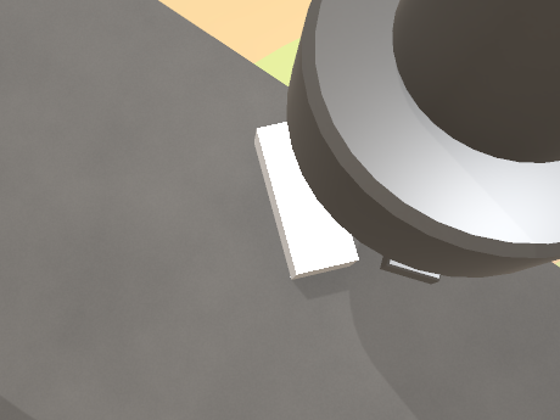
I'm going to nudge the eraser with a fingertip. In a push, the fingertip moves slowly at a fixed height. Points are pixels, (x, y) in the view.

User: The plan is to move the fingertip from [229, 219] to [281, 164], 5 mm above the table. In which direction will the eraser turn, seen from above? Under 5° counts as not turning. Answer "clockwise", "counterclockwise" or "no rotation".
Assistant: clockwise
